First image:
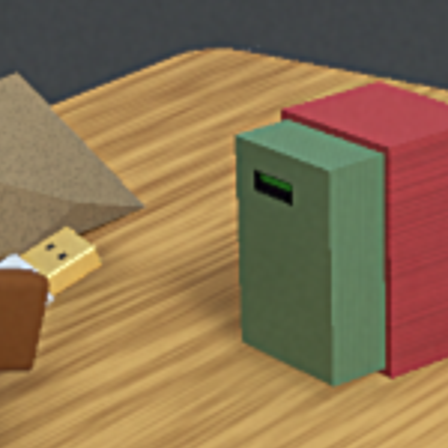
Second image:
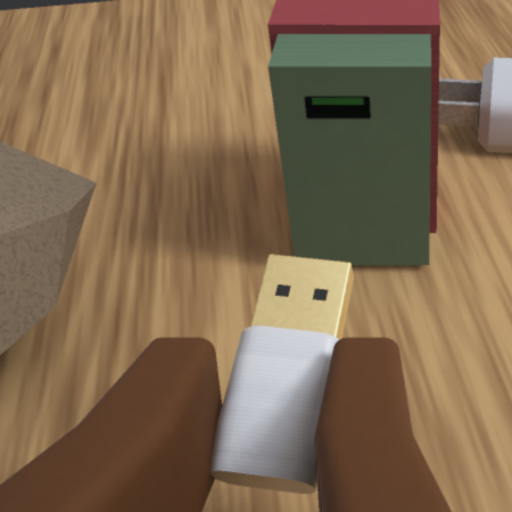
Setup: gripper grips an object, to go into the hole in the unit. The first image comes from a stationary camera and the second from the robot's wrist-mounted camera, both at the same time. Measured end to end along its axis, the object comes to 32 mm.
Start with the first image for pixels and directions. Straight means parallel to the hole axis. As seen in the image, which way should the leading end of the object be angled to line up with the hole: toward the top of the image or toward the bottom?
bottom
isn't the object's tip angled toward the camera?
yes
